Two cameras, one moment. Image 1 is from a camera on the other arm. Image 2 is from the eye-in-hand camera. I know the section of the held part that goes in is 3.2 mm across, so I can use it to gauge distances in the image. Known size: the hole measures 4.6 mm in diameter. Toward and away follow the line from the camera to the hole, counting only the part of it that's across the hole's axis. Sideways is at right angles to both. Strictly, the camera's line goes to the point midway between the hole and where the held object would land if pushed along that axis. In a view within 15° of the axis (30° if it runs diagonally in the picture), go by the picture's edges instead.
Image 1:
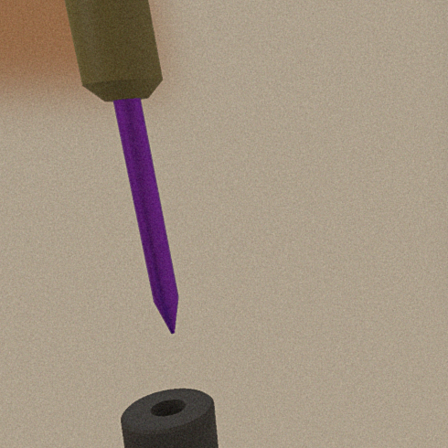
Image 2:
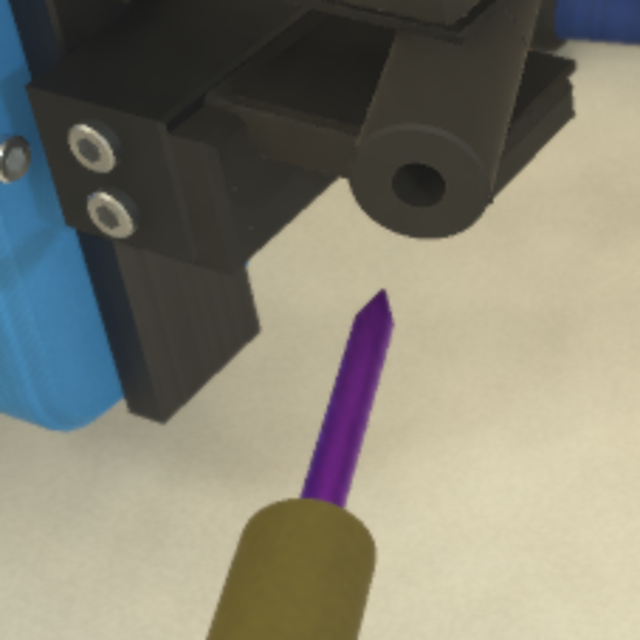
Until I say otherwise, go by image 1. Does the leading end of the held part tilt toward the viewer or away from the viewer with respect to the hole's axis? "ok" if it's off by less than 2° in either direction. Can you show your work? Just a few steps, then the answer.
If it were straight, the held part would be seen about 69° from end-on
It's seen about 74° from end-on
Its rear end leans 74 - 69 = 5° away from the viewer, so its leading end points toward the viewer
Answer: Toward
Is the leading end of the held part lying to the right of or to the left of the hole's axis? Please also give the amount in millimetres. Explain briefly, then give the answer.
Leading end at [172, 333], hole at [168, 407]
Gap along the axis ≈ 11.5 mm
Pushed straight in, it lands at [181, 411]
Its miss has a component of 12.9 px to the right
Scale that way ≈ 7.92 px/mm
Offset = 12.9 / 7.92 = 1.6 mm
Answer: 1.6 mm right
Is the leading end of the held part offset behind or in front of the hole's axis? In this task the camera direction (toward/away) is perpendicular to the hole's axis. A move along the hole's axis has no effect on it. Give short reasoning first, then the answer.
Image 1: leading end at [172, 333], hole at [168, 407]
Image 2: leading end at [383, 291], hole at [418, 185]
Let g be the gap along the axis, d the offset away from image 1's camera, and s the offset to the right in image 1
s ≈ 1.6 mm
In image 1 it looks 9.3 mm out along the axis: 0.89 g + 0.46 d = 9.3
In image 2 it looks 8.9 mm out along the axis: 0.61 g - 0.56 d + 0.57 s = 8.9
Solving: g = 11.4 mm, d = -1.8 mm
Answer: In front
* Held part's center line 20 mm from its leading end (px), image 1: [143, 182]
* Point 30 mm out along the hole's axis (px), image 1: [143, 192]
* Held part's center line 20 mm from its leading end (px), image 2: [340, 441]
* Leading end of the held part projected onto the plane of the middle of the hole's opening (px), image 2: [409, 206]
